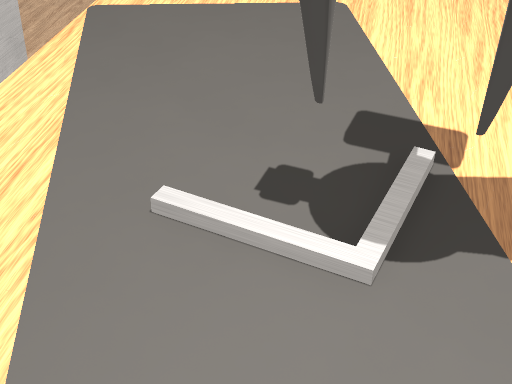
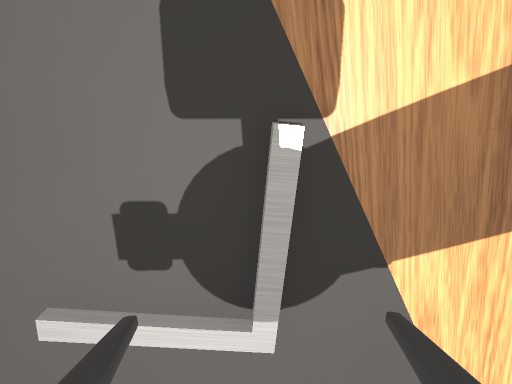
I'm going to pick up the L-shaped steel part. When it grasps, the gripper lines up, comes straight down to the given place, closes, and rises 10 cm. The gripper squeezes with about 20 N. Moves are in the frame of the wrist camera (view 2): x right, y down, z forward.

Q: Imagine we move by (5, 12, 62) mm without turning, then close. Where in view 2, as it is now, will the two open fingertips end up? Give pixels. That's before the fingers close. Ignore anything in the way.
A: (192, 292) and (343, 290)

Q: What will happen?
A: It's held firmly, and lifts cleanly.
